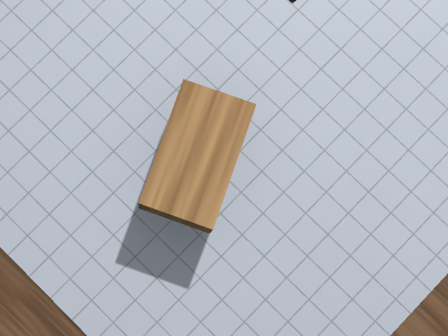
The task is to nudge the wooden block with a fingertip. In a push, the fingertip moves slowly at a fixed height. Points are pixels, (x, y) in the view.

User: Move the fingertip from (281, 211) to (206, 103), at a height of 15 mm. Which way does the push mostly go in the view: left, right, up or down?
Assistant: up

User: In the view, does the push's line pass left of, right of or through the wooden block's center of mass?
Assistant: Right of it

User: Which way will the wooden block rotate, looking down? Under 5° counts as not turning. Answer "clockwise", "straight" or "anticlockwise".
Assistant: anticlockwise
